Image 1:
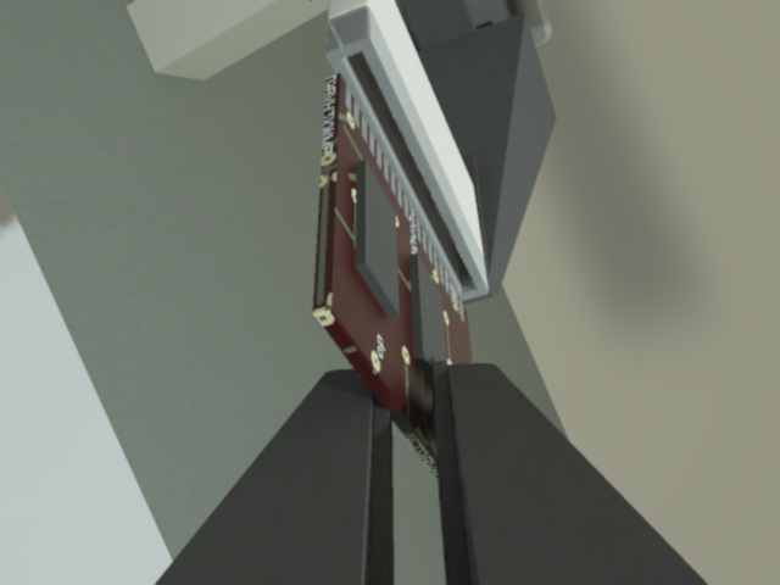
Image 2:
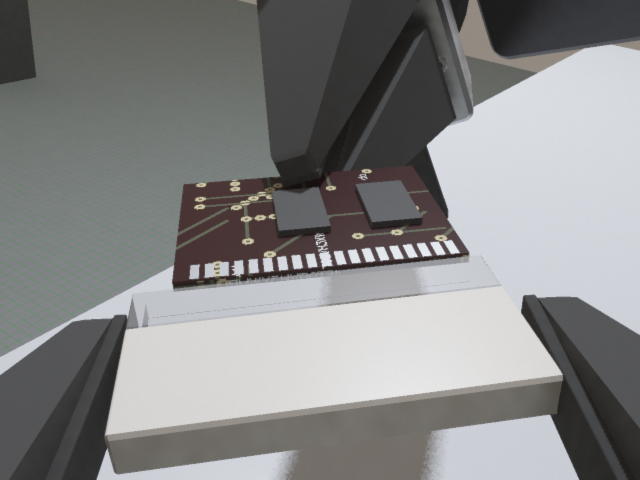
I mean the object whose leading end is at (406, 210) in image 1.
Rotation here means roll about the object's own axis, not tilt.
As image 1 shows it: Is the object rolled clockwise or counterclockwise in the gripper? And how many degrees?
20° counterclockwise

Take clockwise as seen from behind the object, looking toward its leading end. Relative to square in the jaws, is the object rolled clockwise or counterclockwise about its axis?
counterclockwise

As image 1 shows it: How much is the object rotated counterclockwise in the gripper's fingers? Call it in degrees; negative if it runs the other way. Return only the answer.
+20

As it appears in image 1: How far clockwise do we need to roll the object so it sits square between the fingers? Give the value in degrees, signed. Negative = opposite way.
+20
